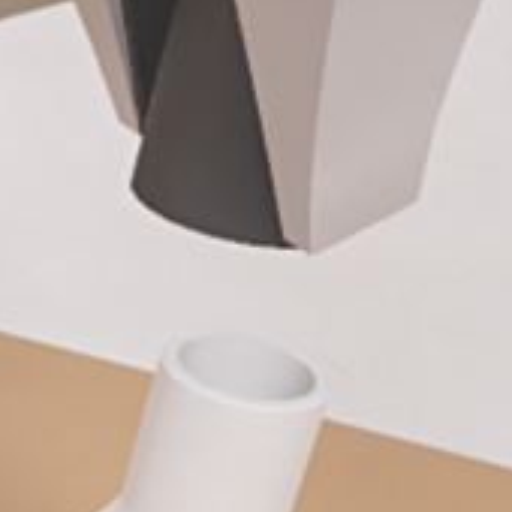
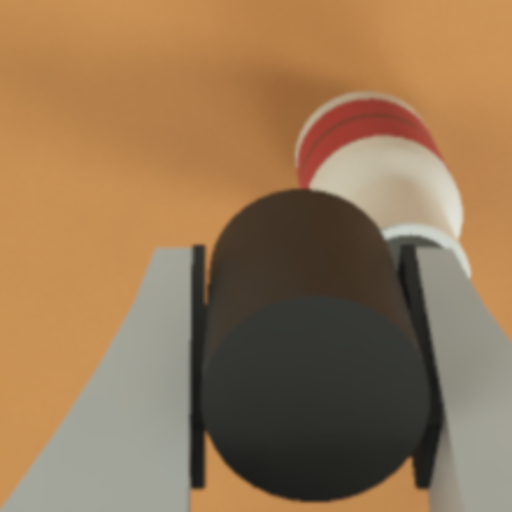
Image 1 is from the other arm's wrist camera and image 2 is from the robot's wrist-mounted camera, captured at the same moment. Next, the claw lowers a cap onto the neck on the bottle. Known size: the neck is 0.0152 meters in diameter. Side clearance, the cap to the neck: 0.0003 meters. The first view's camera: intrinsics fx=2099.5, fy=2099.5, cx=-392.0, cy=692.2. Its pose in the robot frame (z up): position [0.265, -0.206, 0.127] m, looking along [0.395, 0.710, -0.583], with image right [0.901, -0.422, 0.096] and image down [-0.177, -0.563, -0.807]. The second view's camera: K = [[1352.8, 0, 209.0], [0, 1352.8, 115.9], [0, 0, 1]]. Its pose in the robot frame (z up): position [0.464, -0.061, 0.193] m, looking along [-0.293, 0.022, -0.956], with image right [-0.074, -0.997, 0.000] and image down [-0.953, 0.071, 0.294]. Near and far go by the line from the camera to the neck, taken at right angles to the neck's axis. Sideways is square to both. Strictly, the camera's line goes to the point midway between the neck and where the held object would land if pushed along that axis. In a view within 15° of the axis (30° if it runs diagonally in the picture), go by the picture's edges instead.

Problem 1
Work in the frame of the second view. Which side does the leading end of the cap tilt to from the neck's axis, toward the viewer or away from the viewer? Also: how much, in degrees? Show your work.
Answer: If it were straight, the cap would be seen about 24° from end-on
It's seen about 22° from end-on
Its rear end leans 24 - 22 = 2° toward the viewer, so its leading end points away from the viewer
Final answer: Away, 2°
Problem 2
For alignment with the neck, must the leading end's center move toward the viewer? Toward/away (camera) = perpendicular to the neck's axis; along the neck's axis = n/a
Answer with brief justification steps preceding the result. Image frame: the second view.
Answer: The second view: leading end at (300, 275), neck at (406, 283)
The first view: leading end at (237, 207), neck at (246, 367)
Let g be the gap along the axis, d the offset away from the second view's camera, and s the offset to the right in the second view
s ≈ -11.5 mm
In the second view it looks -4.4 mm out along the axis: 0.43 g + 0.9 d + 0.07 s = -4.4
In the first view it looks 13.9 mm out along the axis: 0.91 g - 0.34 d - 0.22 s = 13.9
Solving: g = 9.3 mm, d = -8.5 mm
Final answer: No
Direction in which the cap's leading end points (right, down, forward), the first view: [-0.12, 0.82, 0.56]
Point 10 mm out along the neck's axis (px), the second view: (419, 320)
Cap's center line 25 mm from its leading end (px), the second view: (312, 377)
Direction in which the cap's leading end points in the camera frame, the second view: [0.02, -0.27, 0.96]
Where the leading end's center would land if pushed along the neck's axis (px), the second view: (295, 242)
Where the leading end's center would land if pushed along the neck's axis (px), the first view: (211, 299)
